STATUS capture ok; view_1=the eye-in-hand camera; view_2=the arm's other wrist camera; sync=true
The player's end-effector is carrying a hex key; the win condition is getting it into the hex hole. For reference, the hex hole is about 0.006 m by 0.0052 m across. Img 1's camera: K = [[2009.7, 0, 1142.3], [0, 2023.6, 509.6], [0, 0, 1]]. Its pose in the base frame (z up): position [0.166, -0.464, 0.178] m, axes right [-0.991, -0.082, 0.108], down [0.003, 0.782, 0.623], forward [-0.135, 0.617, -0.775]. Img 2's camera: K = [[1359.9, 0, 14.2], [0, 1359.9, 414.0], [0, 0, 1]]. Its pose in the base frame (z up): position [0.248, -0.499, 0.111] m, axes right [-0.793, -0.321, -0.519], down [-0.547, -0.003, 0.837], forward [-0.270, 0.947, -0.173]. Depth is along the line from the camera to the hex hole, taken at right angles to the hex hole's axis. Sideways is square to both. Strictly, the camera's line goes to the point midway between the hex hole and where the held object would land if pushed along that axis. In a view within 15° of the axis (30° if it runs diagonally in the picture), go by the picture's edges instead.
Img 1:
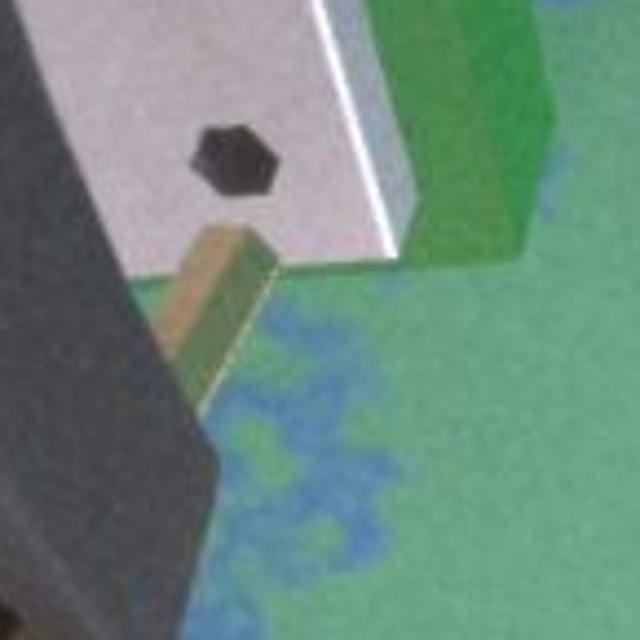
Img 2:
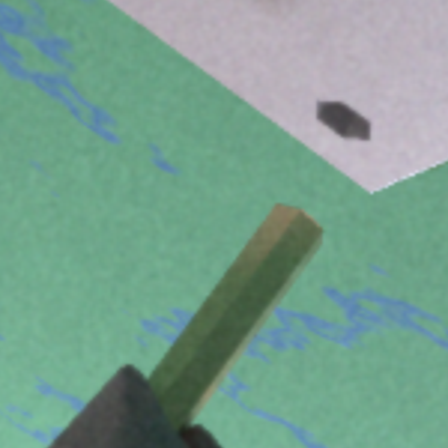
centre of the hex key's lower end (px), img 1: (238, 254)
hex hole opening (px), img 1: (234, 161)
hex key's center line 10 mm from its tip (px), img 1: (184, 349)
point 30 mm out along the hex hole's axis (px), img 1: (100, 432)
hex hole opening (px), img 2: (343, 120)
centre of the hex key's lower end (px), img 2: (301, 221)
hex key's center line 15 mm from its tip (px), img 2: (203, 354)
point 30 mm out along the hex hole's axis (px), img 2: (172, 407)
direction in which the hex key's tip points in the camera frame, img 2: [0.59, -0.79, 0.16]
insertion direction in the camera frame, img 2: [0.52, -0.84, 0.17]
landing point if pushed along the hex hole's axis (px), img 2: (350, 138)
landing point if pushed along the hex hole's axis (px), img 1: (271, 183)

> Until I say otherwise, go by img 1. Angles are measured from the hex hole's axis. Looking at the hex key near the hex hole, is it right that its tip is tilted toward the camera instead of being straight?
Yes

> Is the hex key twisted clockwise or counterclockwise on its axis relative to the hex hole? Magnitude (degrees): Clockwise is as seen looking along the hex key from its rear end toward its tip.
clockwise, 2°

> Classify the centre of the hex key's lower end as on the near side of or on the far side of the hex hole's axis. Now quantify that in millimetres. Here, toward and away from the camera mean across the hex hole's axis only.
far side, 0.3 mm
